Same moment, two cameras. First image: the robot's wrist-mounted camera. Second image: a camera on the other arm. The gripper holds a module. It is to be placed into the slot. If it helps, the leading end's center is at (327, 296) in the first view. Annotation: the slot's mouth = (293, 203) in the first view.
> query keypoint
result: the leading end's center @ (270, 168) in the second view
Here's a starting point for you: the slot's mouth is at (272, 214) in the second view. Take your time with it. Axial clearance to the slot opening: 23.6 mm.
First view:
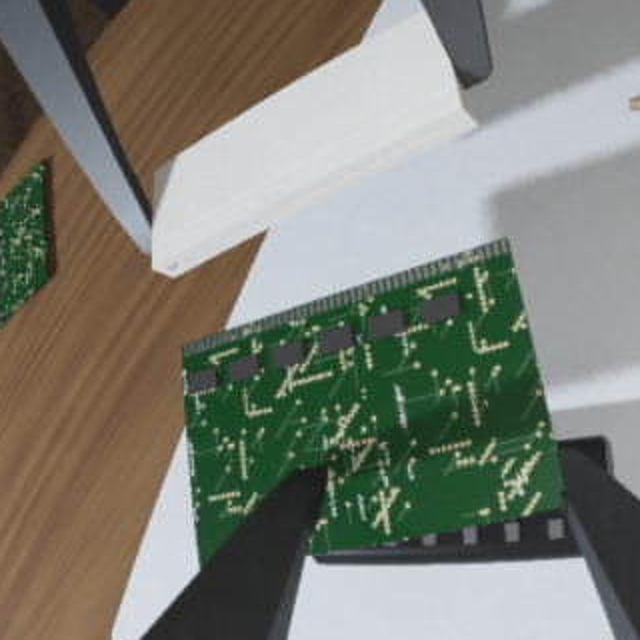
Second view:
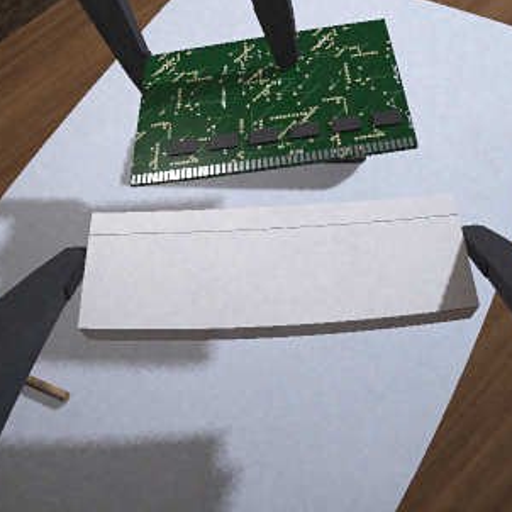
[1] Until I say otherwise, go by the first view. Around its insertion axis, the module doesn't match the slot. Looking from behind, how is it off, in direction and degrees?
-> Clockwise by 8°

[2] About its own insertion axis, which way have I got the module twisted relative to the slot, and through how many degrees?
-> Clockwise, through 8 degrees.

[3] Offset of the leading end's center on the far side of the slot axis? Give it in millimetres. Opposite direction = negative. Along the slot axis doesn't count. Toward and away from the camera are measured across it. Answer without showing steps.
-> 9

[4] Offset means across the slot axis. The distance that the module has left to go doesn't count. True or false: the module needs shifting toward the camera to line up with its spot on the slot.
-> True

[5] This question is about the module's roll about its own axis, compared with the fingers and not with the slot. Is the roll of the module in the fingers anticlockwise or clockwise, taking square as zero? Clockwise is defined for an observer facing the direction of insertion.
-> anticlockwise
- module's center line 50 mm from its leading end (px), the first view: (353, 491)
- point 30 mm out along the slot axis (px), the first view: (303, 309)
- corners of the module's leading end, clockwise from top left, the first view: (187, 342), (496, 239), (498, 242), (191, 344)
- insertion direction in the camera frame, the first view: [-0.17, -0.91, 0.38]
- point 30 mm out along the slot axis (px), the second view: (268, 133)
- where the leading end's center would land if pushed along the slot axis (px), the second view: (274, 232)
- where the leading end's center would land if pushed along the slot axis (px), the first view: (318, 217)
